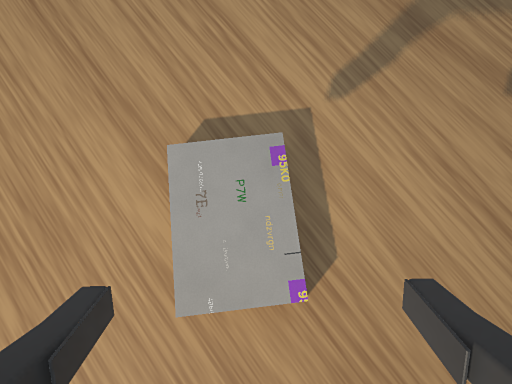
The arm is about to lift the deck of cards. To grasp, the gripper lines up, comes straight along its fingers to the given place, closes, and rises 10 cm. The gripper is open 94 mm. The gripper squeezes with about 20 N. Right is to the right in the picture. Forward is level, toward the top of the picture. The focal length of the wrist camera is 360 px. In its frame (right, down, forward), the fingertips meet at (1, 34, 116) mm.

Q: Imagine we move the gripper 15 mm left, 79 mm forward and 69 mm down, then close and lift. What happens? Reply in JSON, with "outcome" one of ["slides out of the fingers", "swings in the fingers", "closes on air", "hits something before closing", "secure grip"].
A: {"outcome": "closes on air"}
